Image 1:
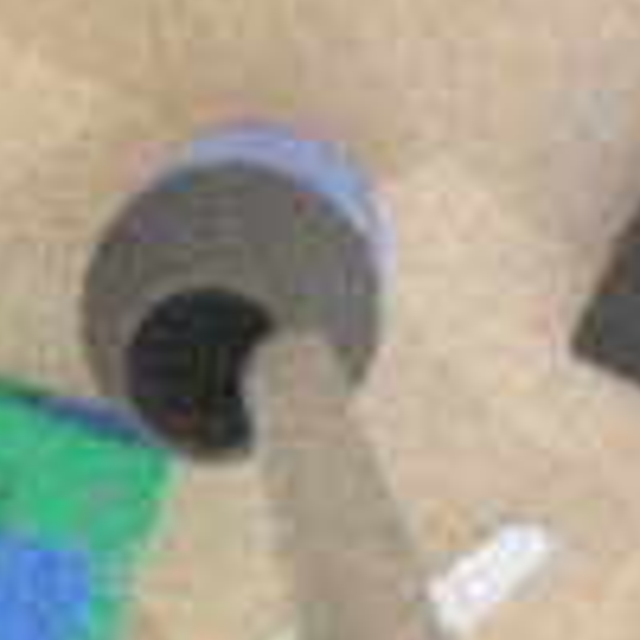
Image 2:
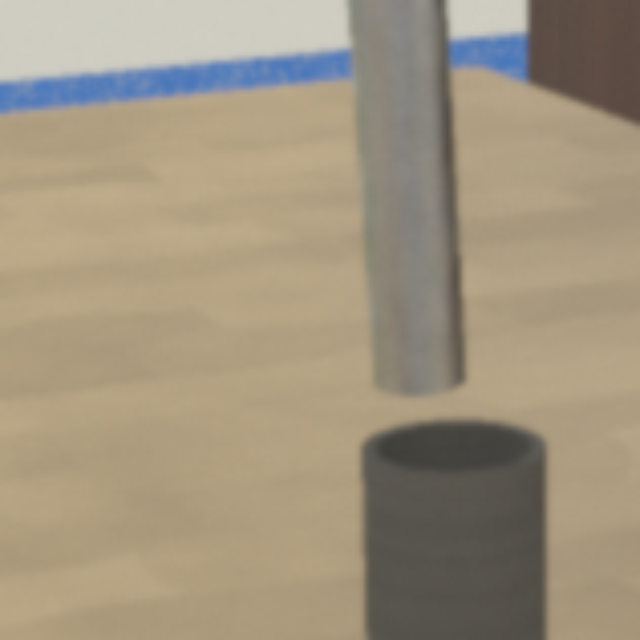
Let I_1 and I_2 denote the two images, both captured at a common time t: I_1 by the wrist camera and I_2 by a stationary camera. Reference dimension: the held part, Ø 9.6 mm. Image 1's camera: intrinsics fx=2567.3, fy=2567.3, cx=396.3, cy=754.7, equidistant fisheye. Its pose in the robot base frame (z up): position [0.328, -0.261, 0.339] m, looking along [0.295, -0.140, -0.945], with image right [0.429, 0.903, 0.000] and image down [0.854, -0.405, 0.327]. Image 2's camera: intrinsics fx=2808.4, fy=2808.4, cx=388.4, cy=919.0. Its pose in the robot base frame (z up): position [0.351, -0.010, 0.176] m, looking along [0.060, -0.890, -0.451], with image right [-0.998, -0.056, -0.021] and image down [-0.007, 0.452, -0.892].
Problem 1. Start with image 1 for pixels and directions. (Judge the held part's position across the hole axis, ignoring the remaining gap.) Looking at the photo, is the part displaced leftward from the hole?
No

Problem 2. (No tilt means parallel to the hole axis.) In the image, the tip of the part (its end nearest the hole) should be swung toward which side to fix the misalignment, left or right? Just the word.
right

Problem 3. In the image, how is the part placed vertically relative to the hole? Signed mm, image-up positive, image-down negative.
+0.9 mm

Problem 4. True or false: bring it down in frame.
True
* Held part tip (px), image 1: (294, 379)
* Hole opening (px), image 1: (207, 371)
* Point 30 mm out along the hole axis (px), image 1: (183, 432)
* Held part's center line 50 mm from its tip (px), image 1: (328, 497)
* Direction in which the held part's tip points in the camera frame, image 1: [-0.09, -0.32, 0.94]
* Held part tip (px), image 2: (420, 379)
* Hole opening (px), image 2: (453, 446)
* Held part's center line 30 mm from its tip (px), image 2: (402, 83)
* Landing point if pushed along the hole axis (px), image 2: (421, 471)
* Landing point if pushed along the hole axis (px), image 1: (297, 361)
